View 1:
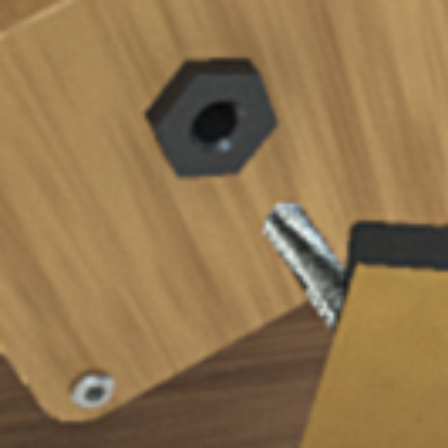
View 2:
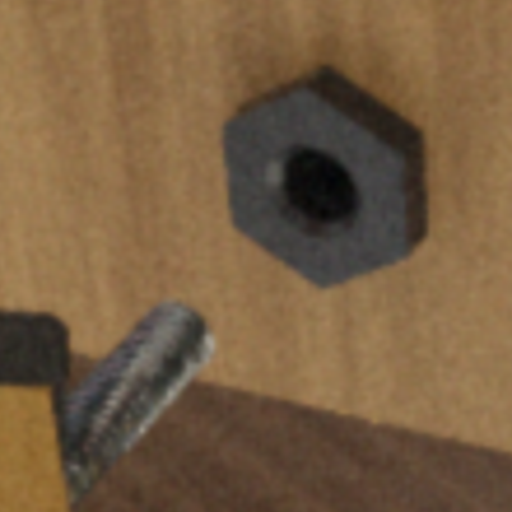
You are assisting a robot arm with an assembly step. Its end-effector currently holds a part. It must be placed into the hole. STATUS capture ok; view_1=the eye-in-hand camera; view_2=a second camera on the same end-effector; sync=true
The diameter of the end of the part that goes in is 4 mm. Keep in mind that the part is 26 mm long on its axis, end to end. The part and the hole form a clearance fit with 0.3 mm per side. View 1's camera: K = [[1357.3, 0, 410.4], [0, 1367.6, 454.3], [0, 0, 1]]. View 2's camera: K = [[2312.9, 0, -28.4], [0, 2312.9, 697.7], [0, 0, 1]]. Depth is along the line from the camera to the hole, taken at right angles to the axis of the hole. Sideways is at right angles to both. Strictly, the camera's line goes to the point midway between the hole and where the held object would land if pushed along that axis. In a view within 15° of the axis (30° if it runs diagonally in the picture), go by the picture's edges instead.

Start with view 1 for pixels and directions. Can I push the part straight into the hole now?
Yes. It's lined up and straight, so slide it straight in.
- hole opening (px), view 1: (218, 127)
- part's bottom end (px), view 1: (283, 219)
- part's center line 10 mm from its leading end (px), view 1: (334, 292)
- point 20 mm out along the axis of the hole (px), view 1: (313, 262)
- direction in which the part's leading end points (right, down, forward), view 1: [-0.48, -0.70, 0.54]
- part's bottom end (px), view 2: (183, 330)
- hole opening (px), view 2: (312, 192)
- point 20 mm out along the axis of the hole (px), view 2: (122, 395)
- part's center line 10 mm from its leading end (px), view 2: (79, 441)
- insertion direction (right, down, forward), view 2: [0.55, -0.62, 0.55]
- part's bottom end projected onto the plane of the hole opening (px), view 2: (312, 192)
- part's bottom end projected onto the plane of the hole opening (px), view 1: (218, 127)
